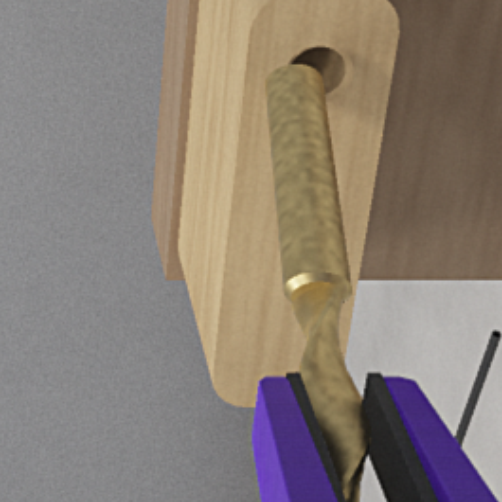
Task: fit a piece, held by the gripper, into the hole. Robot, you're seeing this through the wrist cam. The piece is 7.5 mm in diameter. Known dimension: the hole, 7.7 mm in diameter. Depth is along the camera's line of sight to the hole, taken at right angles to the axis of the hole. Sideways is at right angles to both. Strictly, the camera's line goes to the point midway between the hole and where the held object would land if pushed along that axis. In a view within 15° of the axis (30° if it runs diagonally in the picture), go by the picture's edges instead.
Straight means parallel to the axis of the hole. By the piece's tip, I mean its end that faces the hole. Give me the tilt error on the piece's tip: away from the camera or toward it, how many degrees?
Toward the camera, 12.8°
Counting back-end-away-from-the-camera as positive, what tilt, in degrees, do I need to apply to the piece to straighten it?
-12.8 degrees
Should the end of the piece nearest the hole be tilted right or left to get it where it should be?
left
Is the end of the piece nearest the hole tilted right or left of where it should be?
right
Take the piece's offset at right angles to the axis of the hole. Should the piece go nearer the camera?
No
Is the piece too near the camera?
Yes
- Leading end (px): (293, 79)
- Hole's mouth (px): (318, 74)
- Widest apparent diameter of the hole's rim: 58 px
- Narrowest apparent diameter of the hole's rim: 49 px
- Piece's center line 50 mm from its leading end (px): (334, 438)
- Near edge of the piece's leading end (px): (284, 65)
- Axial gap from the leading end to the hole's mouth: 0.37 cm
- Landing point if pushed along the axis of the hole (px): (286, 66)
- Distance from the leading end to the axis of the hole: 0.47 cm
